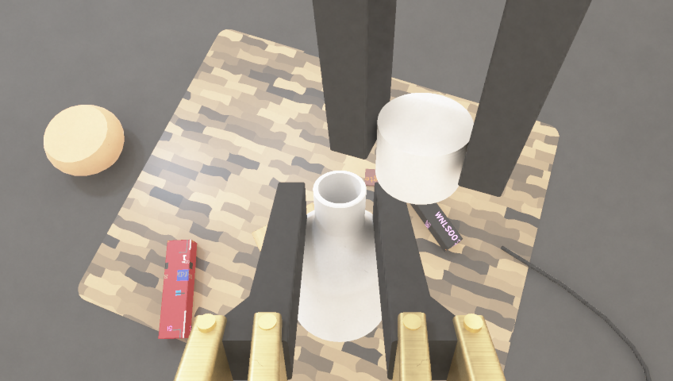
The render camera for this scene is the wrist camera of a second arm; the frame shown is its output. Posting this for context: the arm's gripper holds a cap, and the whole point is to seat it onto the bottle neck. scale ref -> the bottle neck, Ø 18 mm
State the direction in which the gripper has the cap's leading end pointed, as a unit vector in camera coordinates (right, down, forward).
[0.04, 0.64, 0.77]
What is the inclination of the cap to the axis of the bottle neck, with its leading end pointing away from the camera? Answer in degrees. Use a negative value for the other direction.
5
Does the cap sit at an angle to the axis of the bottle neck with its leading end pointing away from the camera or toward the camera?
away
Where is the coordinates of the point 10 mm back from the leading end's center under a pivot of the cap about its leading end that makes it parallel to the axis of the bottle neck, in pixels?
(422, 142)
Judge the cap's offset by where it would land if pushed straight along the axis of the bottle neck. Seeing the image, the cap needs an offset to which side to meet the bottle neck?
The left
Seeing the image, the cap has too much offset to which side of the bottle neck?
The right
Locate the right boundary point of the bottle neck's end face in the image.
(366, 189)
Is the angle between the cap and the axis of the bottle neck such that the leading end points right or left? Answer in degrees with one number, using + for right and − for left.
2
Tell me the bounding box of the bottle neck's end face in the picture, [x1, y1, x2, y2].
[313, 170, 366, 207]
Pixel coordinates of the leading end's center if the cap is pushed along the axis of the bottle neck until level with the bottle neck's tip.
(407, 229)
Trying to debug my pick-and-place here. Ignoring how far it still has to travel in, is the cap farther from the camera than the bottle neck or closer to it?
Closer
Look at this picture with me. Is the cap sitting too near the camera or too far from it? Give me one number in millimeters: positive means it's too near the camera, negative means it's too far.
+15.8 mm
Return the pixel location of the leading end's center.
(417, 172)
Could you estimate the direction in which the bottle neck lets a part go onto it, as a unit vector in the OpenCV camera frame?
[0.00, 0.71, 0.71]
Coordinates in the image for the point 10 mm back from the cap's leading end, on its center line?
(421, 145)
